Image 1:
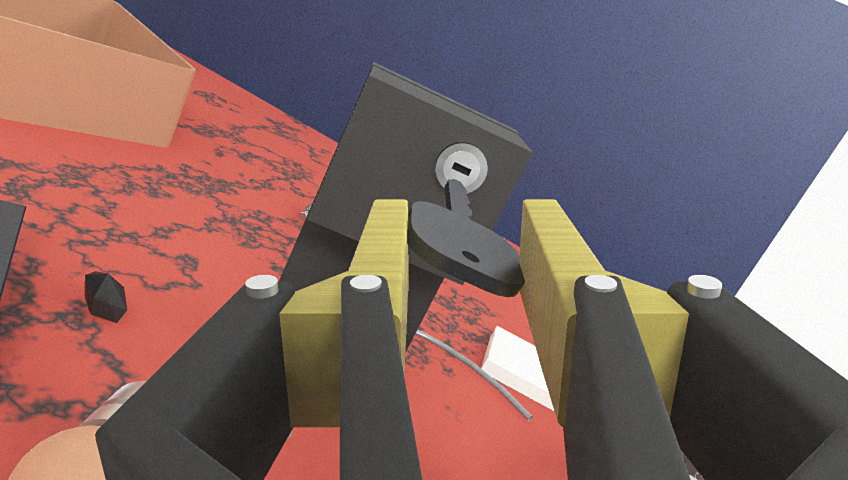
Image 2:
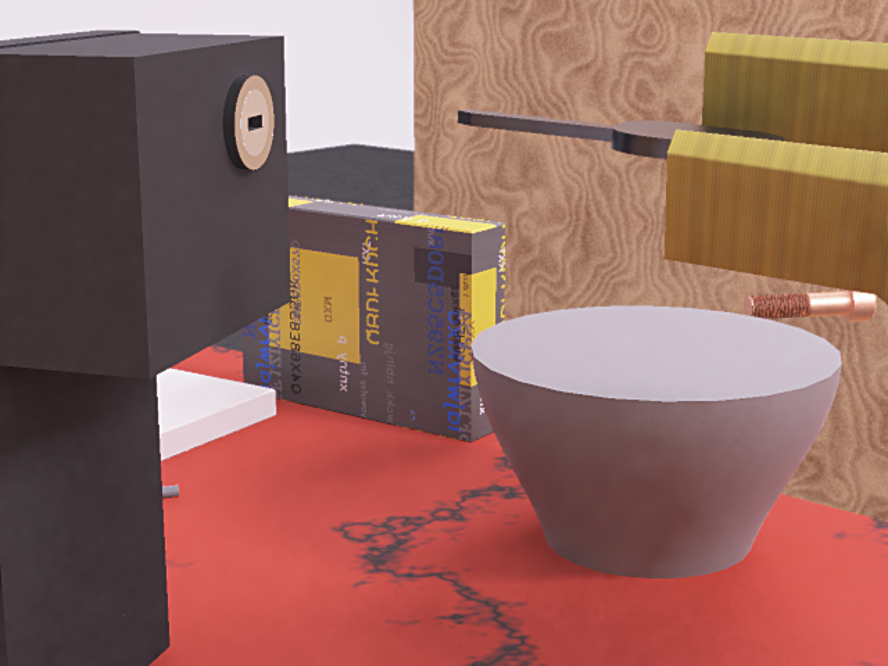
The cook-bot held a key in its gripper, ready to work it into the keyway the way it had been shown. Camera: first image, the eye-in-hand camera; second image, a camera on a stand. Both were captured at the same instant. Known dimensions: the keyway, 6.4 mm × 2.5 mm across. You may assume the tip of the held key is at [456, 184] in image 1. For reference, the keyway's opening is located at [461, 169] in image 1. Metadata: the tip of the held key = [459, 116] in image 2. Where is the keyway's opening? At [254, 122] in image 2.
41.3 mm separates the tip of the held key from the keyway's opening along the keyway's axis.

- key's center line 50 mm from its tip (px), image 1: [467, 266]
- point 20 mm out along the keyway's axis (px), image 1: [467, 185]
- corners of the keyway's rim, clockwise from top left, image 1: [454, 161], [471, 169], [468, 176], [451, 168]
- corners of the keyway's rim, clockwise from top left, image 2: [247, 117], [261, 114], [262, 127], [247, 131]
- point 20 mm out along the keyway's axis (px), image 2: [357, 126]
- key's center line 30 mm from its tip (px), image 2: [633, 135]
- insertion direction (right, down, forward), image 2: [-0.95, -0.08, 0.29]
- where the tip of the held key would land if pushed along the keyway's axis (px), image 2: [237, 108]
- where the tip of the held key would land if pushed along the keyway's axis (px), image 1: [446, 150]
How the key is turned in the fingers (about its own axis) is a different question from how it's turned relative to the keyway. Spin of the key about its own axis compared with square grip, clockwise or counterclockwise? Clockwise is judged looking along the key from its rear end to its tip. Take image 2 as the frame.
clockwise
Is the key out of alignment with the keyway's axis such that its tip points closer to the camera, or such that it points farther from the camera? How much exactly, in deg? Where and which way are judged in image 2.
0°
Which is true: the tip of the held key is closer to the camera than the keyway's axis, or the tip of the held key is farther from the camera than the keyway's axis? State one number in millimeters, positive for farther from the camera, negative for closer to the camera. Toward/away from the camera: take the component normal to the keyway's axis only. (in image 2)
-7.7
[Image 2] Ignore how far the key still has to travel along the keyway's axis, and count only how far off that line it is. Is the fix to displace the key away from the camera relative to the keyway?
Yes
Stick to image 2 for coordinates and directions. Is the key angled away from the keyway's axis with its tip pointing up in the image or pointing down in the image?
up
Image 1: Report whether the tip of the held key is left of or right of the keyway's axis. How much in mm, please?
left, 5.2 mm
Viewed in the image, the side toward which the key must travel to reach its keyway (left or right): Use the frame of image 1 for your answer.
Right
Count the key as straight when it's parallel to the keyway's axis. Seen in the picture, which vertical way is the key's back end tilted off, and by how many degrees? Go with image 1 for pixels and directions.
Down, 4°
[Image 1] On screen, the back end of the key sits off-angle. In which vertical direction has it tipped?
Down
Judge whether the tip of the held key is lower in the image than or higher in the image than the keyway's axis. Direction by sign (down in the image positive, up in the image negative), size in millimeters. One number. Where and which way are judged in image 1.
-6.1
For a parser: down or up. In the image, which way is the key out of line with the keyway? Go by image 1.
up
